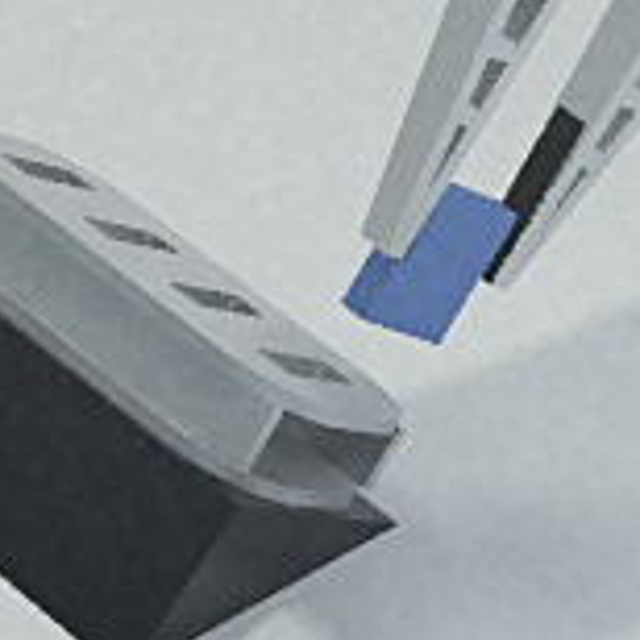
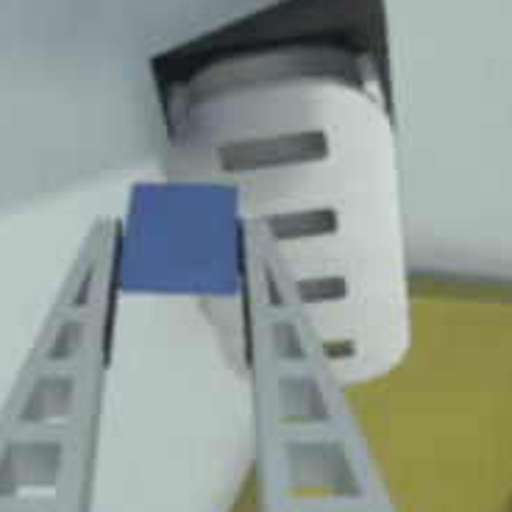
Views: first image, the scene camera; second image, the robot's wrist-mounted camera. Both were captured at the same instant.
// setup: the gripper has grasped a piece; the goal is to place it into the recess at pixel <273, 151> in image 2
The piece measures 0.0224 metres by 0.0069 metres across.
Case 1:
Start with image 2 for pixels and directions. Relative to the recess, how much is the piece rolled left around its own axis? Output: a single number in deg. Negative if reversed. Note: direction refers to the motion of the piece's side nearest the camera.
-11
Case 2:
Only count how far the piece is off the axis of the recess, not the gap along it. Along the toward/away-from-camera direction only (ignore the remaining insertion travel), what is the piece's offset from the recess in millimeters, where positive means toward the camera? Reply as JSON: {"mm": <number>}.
{"mm": -4}
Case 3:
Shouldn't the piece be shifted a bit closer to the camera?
Yes
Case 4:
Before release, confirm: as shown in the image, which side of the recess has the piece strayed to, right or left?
Left
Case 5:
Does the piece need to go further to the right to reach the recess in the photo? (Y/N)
Y
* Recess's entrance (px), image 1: (306, 367)
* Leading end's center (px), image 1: (389, 324)
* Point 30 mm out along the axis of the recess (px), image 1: (400, 210)
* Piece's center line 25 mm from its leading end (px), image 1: (468, 195)
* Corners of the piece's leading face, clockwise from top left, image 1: (337, 300), (417, 327), (441, 347), (361, 320)
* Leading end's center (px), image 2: (184, 196)
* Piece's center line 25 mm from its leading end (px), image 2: (178, 280)
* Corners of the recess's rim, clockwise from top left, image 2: (216, 144), (325, 128), (329, 159), (223, 173)
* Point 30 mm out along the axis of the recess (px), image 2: (280, 244)
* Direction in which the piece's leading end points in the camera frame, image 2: [0.04, -0.56, 0.83]
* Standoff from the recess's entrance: 10 mm
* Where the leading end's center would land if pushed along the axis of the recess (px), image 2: (187, 167)
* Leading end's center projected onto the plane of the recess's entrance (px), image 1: (359, 374)
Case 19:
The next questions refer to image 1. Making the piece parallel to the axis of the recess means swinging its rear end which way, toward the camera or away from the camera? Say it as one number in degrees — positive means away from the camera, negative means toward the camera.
0
